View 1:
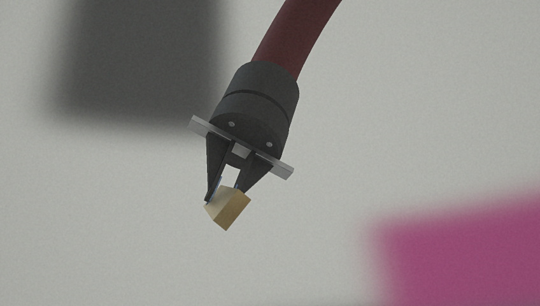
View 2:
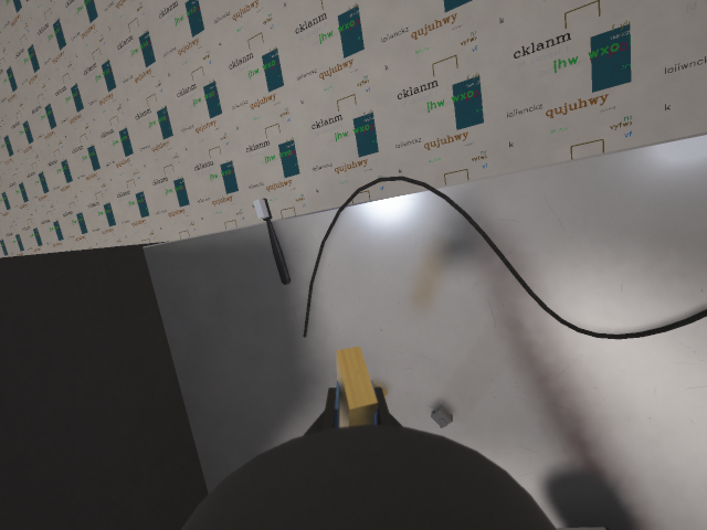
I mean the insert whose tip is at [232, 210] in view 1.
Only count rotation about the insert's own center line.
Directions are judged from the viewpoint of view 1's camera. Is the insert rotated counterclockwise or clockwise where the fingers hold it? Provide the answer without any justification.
Clockwise

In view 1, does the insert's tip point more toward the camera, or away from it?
Toward

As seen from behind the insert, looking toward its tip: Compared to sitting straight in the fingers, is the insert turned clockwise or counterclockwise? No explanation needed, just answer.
Counterclockwise

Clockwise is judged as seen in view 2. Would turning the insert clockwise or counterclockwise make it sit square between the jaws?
Clockwise
